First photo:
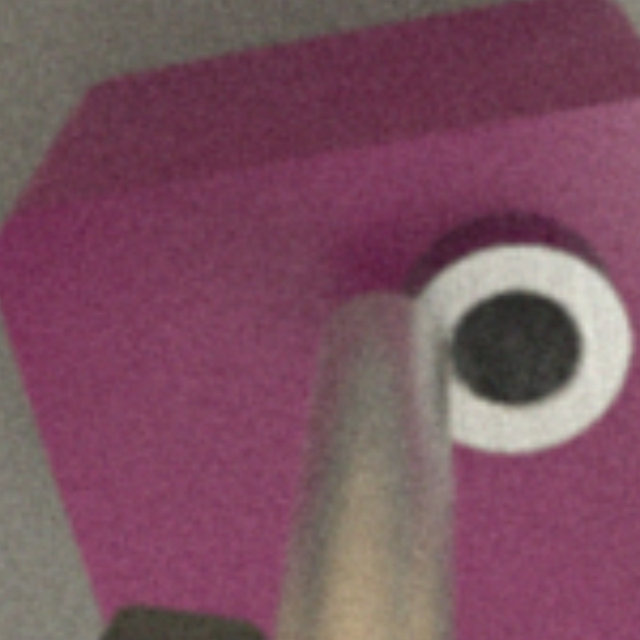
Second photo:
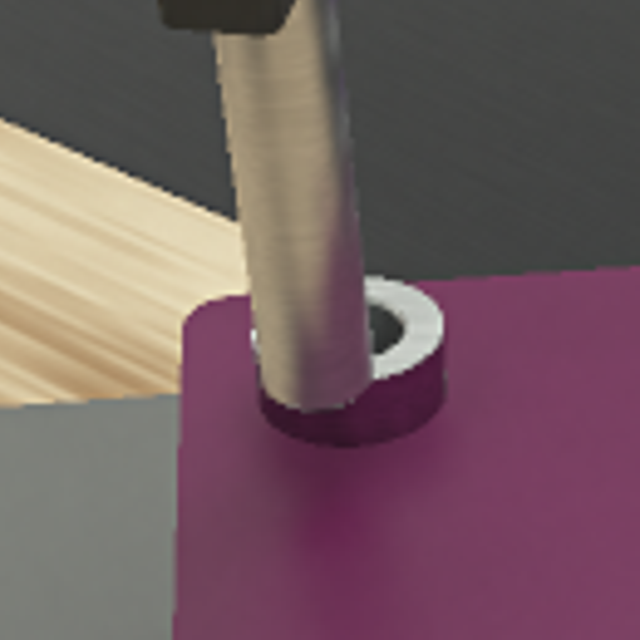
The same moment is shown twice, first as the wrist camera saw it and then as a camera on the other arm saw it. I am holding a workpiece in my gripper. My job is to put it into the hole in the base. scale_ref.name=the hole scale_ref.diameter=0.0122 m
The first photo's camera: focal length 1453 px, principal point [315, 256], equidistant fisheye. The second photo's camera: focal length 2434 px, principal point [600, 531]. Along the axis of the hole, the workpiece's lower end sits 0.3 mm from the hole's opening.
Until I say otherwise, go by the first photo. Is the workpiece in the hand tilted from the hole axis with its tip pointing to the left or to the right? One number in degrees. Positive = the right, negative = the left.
+2.1
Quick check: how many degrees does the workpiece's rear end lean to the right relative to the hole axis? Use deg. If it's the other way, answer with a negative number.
-2.1
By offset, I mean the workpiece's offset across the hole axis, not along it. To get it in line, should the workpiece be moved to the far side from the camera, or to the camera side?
To the far side from the camera, 3 mm.
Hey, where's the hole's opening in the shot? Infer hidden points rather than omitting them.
[516, 352]
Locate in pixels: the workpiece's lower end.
[384, 343]
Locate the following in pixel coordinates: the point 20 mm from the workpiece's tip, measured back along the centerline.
[377, 452]
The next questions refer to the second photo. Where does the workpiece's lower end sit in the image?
[319, 388]
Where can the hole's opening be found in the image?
[347, 328]
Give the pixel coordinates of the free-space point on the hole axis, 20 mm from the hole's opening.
[334, 170]
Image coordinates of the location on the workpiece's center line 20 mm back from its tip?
[300, 231]
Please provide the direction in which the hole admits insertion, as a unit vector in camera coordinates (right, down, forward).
[0.01, 0.79, 0.62]
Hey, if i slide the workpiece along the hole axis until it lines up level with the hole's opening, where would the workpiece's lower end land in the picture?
[320, 390]
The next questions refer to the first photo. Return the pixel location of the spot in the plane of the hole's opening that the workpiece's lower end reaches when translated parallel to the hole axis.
[384, 341]
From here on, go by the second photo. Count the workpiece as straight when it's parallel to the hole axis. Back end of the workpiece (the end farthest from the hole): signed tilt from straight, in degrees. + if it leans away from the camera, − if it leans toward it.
-2.0°
